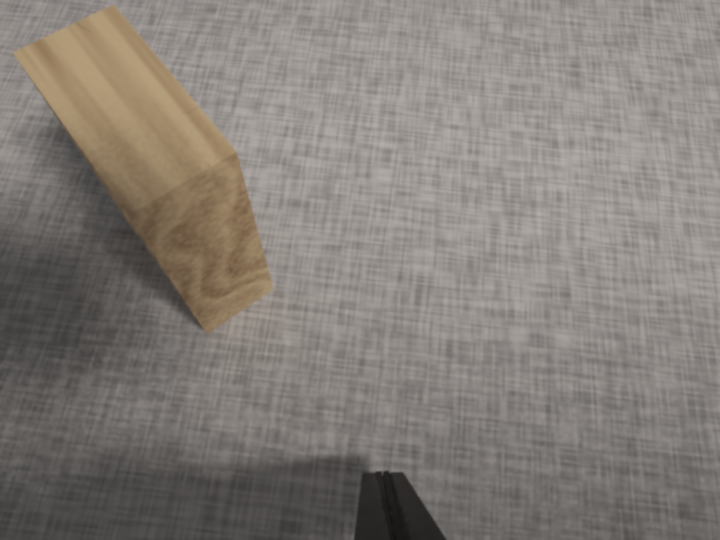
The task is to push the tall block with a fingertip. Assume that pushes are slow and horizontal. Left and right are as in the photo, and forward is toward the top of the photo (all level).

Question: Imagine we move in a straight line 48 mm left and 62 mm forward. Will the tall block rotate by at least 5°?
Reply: No.
